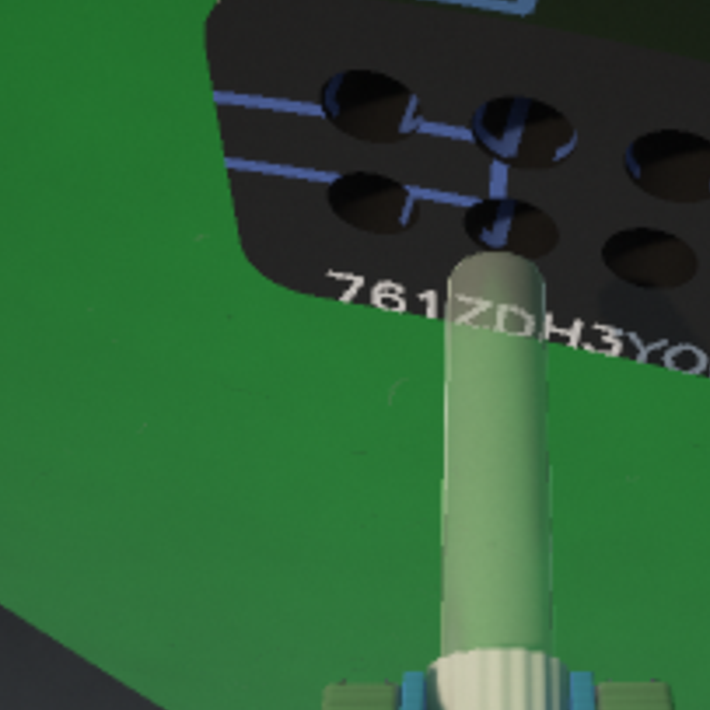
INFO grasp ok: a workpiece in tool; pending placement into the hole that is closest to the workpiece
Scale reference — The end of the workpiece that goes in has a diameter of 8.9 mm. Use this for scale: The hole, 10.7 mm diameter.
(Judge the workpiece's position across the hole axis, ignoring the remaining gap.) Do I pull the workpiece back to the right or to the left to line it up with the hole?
left

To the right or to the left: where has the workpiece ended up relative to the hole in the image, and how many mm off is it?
To the right, 1.2 mm

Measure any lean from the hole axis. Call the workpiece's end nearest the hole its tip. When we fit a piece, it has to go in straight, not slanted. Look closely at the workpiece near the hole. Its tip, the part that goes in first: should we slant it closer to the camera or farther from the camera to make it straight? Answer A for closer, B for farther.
A

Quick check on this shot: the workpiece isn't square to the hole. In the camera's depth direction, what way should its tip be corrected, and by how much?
Toward the camera, 2°

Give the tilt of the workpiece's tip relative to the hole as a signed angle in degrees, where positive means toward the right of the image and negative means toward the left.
-12°

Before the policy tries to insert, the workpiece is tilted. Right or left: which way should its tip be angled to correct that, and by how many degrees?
Right, 12 degrees

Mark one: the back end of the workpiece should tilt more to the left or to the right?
left
